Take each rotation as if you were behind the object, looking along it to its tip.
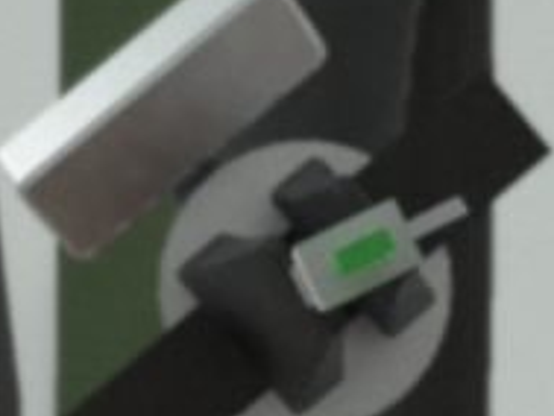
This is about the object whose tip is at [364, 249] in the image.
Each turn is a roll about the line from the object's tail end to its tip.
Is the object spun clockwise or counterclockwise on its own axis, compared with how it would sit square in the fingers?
counterclockwise
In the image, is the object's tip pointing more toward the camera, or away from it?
toward
